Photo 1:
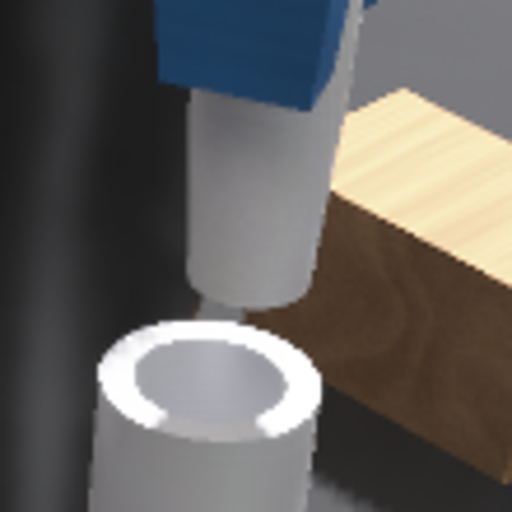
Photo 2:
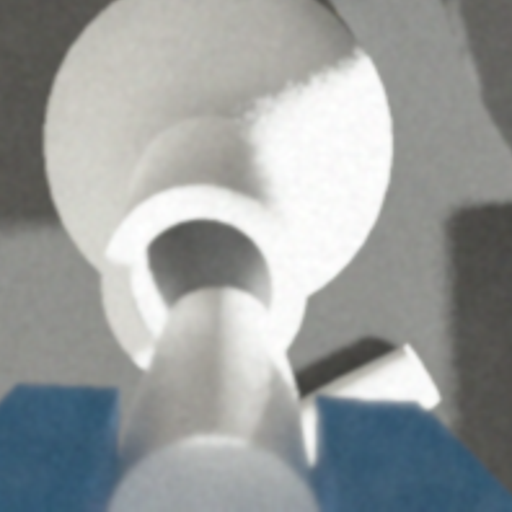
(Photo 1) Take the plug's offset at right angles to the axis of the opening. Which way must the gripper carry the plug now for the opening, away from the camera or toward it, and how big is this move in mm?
Toward the camera, 1.1 mm.

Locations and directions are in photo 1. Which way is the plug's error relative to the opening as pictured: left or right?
Right

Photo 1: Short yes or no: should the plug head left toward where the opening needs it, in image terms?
Yes
